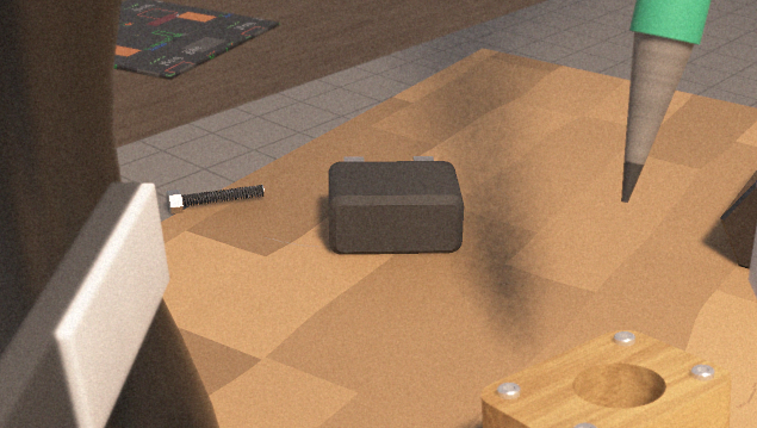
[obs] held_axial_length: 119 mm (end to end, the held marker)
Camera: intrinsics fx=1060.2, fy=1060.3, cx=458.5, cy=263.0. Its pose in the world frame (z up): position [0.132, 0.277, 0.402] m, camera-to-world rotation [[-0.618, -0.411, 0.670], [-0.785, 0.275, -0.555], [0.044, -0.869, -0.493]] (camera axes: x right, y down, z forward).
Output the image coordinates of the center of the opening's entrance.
(618, 384)
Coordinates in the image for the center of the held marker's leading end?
(624, 202)
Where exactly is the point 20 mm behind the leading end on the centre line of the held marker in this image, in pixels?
(650, 96)
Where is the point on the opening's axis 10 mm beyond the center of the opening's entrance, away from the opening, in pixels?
(618, 339)
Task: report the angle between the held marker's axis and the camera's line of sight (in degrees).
83
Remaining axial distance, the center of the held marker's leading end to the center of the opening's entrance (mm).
37.0 mm
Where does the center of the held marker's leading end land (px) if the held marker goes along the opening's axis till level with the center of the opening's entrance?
(624, 376)
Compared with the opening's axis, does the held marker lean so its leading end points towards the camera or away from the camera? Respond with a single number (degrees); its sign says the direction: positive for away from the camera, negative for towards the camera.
-12
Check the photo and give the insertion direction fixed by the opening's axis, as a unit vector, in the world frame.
[-0.16, 0.00, -0.99]
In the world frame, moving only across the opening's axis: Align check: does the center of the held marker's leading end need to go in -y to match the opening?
no
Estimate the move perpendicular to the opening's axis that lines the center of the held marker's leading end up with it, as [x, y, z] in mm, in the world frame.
[-1.6, 3.2, 0.3]
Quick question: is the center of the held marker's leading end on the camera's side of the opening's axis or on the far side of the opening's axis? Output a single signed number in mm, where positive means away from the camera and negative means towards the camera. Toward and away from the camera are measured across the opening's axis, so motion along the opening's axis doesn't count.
+3.4
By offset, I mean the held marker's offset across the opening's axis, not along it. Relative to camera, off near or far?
Far
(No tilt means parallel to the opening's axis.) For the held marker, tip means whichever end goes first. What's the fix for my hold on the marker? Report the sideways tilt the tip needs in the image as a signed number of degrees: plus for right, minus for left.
13°
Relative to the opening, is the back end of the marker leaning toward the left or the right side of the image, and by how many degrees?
Toward the right side, 13 degrees
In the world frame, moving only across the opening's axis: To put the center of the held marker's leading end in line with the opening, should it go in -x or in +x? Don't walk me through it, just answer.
-x
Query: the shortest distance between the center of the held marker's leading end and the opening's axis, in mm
3.6
